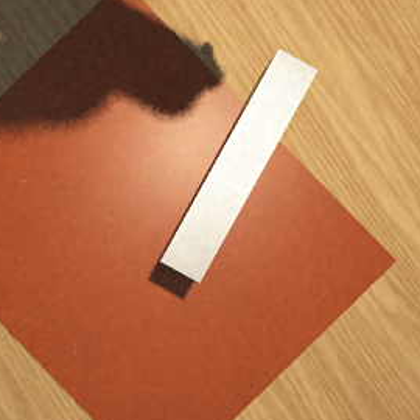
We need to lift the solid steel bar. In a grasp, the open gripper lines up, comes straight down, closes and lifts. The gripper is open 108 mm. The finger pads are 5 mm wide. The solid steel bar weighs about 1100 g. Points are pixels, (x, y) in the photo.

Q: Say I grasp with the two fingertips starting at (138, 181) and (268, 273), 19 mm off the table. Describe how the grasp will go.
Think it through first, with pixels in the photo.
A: Way in: clear.
The fingers overlap it by 12 mm from their tips.
Width at the pads: 28 mm
Once gripped, the pads press on it about 5° from head-on.
Weight: about 1100 g
Center of mass: (233, 171), 44 mm horizontally from the middle of where it's gripped
That's more twist than the pads can resist.
Answer: It swings in the fingers, since they grip too far from its center of mass.
